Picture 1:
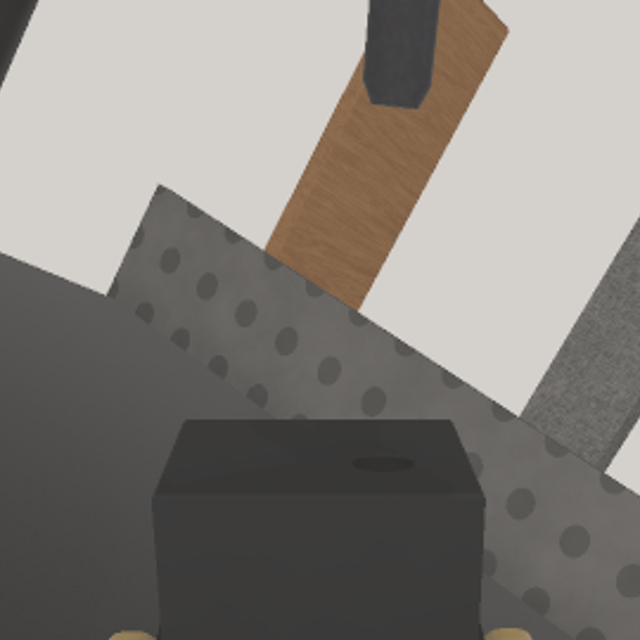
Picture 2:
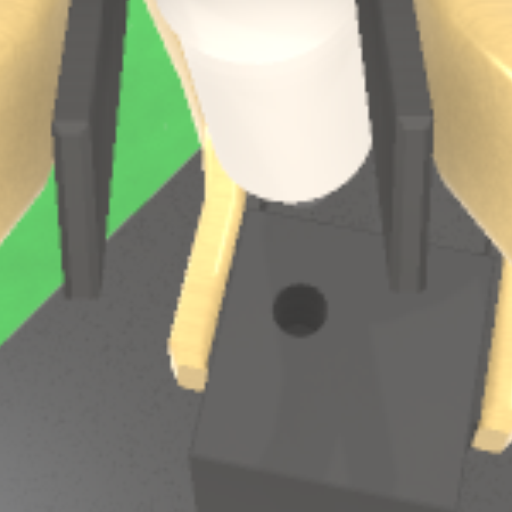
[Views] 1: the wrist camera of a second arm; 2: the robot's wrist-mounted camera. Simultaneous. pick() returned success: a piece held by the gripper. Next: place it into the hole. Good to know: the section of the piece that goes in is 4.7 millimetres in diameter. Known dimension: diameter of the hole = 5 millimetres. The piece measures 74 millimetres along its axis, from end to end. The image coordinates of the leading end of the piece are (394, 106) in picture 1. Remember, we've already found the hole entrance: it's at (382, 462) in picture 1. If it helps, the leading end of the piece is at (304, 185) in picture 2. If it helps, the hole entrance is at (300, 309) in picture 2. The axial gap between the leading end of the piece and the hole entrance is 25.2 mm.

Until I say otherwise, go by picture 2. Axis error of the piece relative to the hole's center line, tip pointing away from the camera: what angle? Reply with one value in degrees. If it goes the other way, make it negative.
1

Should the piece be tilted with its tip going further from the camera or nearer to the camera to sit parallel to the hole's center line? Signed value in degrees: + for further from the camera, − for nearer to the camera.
-1

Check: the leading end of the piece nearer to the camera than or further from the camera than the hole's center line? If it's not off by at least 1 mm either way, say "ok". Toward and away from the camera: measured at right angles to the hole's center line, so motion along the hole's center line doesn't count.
Further

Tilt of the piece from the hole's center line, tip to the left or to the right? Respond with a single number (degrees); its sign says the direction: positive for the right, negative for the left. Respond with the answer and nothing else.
6

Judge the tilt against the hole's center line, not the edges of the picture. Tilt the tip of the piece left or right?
Left
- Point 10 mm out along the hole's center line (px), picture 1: (384, 331)
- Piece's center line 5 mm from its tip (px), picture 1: (402, 23)
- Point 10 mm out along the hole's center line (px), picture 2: (302, 272)
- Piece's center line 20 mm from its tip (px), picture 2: (283, 80)
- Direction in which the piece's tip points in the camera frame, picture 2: [0.08, 0.52, 0.85]
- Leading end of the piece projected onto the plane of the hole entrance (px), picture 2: (299, 290)
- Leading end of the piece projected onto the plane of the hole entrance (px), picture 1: (389, 468)

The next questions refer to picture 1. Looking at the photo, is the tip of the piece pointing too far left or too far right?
It's pointing too far left.

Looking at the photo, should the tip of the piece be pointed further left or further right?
It should be pointed further right.
